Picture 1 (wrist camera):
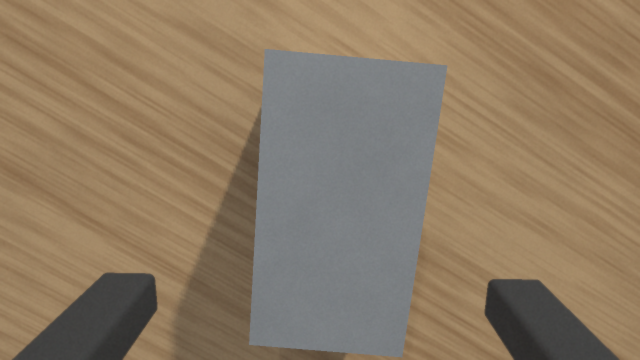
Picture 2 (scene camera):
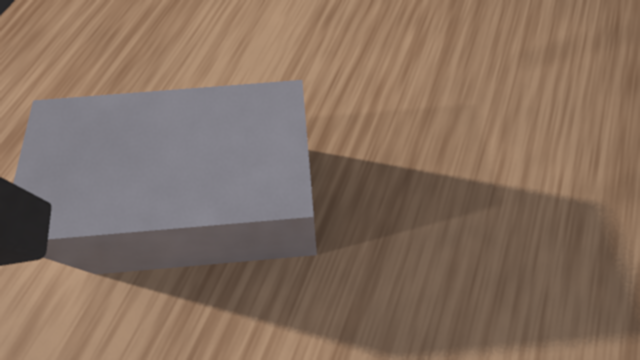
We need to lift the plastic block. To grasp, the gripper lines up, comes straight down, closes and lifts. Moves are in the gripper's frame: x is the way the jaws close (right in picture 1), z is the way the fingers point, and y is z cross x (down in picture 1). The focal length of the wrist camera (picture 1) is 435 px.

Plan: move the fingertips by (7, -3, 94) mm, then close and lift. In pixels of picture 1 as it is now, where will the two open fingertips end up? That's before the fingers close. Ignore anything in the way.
(253, 178) and (424, 180)

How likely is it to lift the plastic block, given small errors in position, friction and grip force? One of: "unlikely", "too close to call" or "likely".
likely

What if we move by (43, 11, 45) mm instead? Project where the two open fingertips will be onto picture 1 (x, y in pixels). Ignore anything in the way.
(336, 257) and (560, 260)

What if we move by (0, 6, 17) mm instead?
(182, 279) and (460, 284)

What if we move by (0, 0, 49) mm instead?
(210, 220) and (433, 223)

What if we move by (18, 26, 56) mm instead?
(267, 281) and (470, 285)

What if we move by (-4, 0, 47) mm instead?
(196, 221) and (421, 225)

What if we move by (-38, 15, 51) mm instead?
(107, 257) and (320, 261)

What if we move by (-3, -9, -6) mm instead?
(128, 270) and (486, 276)
